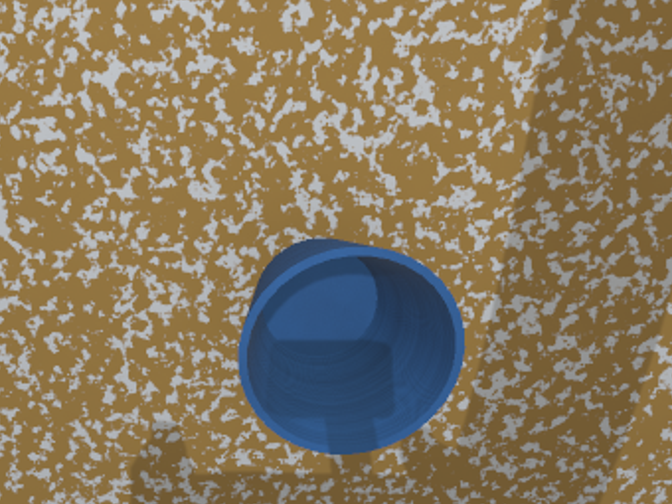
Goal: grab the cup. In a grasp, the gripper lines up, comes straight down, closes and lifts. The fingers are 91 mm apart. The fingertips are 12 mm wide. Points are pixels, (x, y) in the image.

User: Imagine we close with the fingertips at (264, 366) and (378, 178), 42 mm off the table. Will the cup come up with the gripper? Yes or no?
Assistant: No
